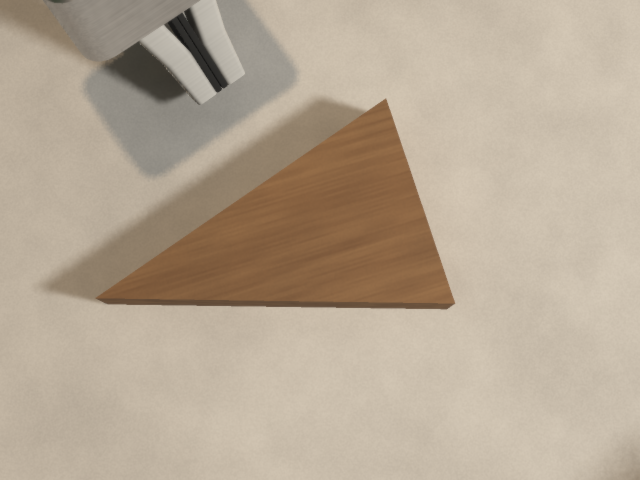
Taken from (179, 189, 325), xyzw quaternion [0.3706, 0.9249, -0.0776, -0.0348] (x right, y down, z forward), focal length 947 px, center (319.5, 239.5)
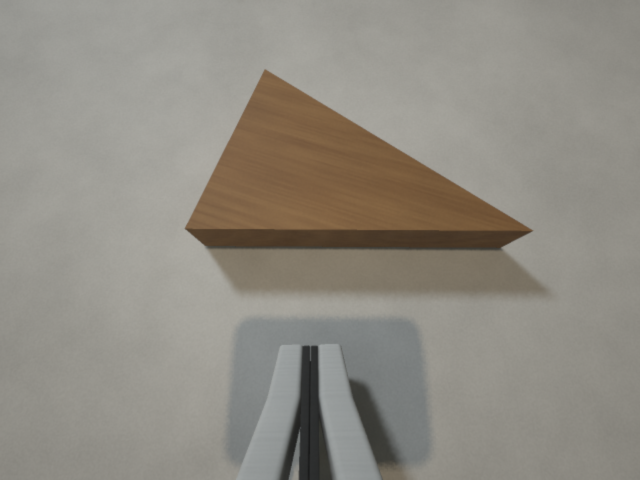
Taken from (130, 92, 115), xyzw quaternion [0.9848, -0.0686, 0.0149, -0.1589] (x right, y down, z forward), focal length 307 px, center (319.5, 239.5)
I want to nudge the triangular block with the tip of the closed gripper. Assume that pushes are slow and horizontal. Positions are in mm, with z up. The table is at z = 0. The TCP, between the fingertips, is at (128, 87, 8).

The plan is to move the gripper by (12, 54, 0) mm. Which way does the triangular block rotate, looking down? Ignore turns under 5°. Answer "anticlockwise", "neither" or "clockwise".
neither

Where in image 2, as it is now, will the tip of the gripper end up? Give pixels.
(322, 202)

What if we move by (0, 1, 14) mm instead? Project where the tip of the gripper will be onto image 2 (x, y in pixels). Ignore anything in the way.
(309, 355)
